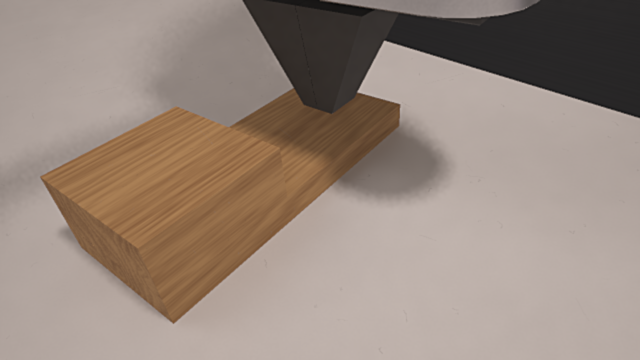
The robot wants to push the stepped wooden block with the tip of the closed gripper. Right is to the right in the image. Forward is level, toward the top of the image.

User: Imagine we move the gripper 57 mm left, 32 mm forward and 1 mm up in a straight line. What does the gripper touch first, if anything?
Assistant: Nothing
